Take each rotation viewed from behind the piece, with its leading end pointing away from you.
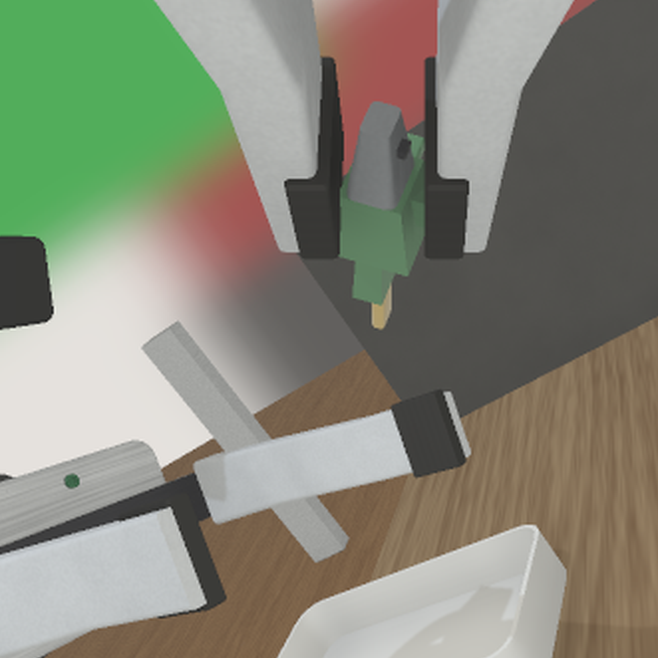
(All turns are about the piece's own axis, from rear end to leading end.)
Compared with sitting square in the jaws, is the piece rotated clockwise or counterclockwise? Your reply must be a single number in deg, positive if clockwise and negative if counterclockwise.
18
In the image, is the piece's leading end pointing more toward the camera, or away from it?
Away
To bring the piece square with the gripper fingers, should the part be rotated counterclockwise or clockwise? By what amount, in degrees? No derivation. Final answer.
Counterclockwise, 18°
